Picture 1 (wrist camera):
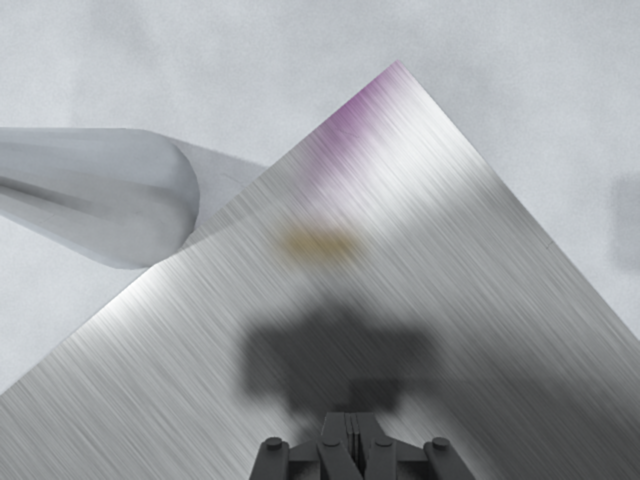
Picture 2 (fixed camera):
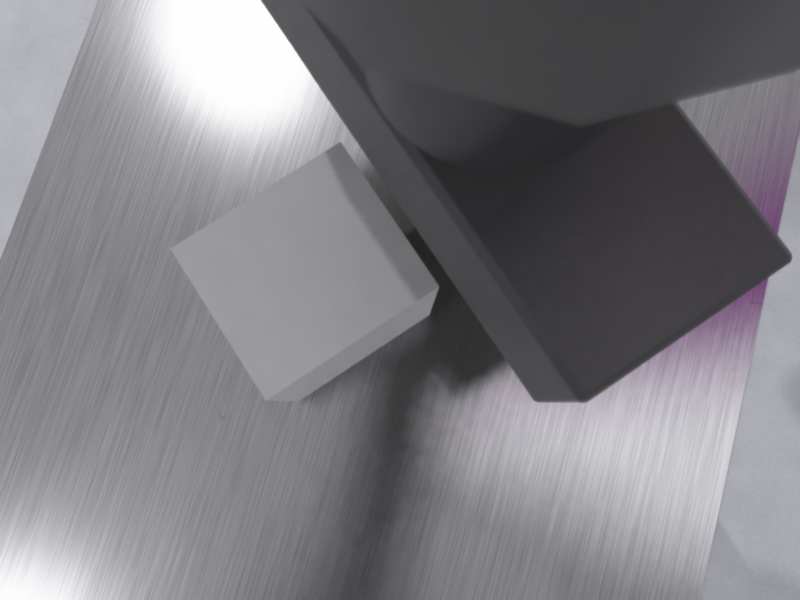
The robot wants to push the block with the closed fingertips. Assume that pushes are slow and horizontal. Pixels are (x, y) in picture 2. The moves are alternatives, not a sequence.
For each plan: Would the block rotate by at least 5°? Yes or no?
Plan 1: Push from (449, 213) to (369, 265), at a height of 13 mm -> No
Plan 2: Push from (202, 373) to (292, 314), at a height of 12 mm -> No
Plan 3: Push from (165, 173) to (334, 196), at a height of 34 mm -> Yes
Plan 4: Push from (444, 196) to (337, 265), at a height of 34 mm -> No
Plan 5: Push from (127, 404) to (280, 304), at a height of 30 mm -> No
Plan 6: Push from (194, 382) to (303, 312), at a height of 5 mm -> No
